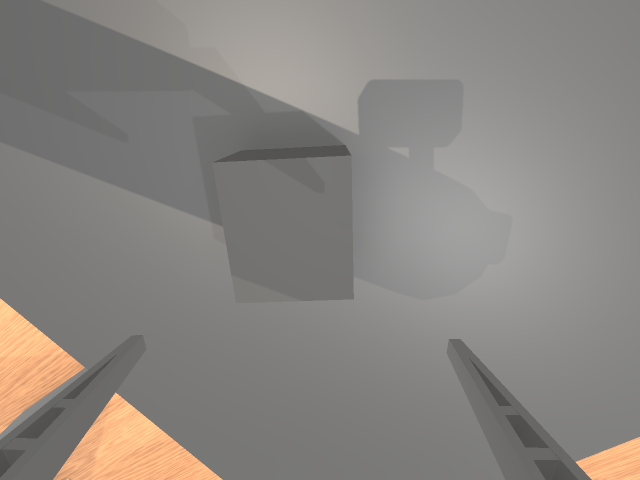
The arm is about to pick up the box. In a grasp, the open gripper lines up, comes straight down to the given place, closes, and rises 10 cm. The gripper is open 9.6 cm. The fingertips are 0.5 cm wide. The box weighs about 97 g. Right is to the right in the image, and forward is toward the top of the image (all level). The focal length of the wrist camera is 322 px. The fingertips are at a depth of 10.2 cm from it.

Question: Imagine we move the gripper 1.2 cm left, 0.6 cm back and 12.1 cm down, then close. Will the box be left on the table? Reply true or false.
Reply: false

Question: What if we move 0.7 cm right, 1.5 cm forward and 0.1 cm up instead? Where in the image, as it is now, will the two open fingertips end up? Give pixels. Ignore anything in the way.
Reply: (156, 303) and (479, 306)

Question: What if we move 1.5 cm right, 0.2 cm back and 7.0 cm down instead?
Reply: (244, 257) and (428, 258)

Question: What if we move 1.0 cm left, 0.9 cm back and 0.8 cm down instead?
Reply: (135, 347) and (407, 351)

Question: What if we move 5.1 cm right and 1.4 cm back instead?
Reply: (306, 380) and (599, 384)

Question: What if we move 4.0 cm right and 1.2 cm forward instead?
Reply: (266, 310) and (588, 314)

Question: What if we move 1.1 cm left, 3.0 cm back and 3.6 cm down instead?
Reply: (175, 342) and (385, 344)

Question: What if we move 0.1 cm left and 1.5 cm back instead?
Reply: (150, 379) and (437, 383)
